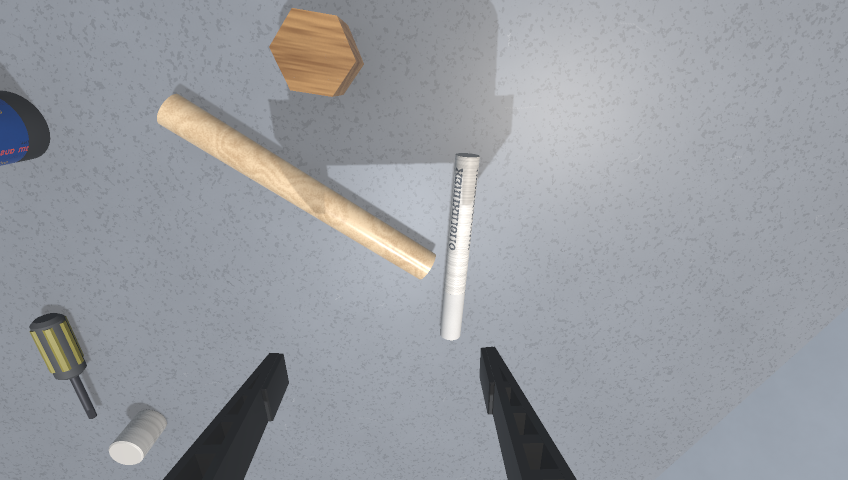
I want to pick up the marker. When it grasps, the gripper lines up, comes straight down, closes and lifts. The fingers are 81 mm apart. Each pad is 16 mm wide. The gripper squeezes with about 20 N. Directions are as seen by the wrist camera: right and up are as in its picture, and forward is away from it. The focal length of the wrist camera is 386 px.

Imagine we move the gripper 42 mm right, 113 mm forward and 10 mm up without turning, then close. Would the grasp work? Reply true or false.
false

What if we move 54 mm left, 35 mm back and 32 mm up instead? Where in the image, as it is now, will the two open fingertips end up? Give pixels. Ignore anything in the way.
[83, 306] and [330, 299]

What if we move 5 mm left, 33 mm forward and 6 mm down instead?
[300, 358] and [460, 354]
